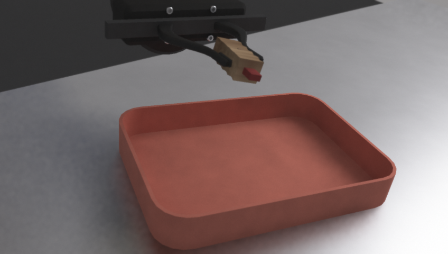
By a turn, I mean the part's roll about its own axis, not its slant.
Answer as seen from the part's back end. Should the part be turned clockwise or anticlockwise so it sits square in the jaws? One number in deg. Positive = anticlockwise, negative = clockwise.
-12
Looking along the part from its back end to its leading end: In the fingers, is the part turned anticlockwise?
yes
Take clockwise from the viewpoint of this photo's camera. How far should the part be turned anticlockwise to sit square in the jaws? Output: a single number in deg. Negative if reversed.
12
